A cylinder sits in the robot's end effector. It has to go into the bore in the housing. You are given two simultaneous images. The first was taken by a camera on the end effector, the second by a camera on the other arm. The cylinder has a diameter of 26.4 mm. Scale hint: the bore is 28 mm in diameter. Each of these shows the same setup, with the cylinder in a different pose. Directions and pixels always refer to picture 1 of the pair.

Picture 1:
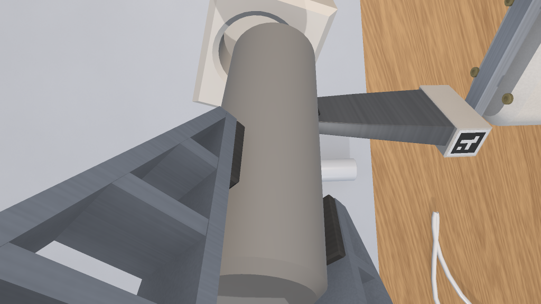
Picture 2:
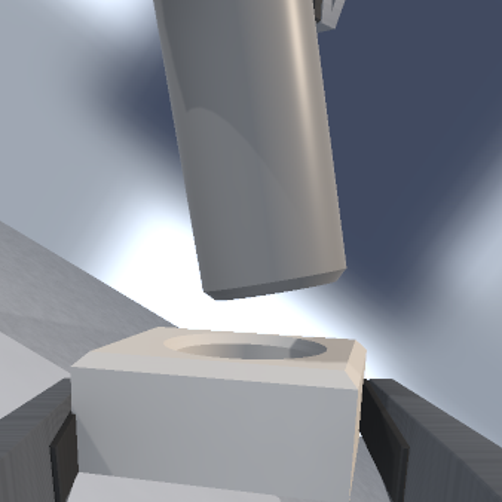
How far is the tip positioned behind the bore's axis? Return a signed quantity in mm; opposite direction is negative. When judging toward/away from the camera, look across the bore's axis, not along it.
-4.9

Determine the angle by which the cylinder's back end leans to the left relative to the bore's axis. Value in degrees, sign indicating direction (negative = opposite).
+2.6

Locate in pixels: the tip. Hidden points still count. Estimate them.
[273, 57]

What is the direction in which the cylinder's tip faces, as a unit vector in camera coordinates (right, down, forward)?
[0.05, -0.77, 0.64]

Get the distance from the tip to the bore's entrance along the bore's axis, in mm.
11.1 mm

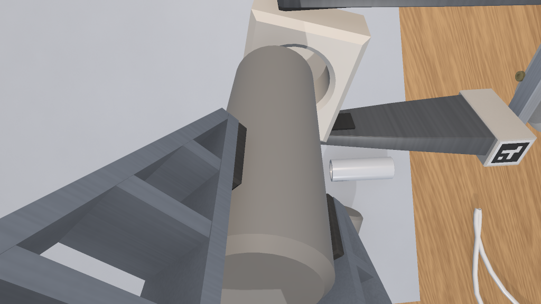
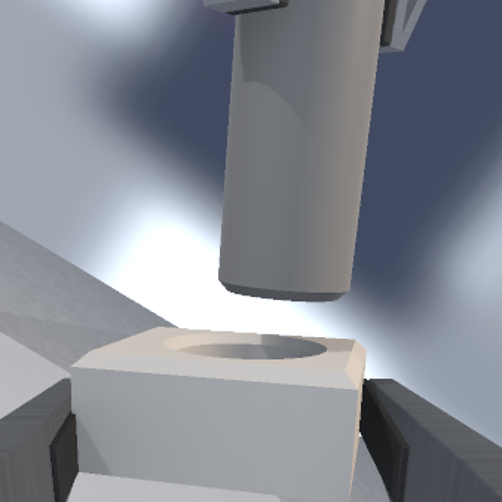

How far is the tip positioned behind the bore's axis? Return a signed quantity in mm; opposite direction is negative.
-6.8

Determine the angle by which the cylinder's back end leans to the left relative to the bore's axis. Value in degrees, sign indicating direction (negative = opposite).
-1.5

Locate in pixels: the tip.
[274, 80]

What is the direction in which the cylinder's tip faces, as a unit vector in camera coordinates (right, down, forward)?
[0.04, -0.65, 0.76]

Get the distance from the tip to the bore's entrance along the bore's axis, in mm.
9.6 mm
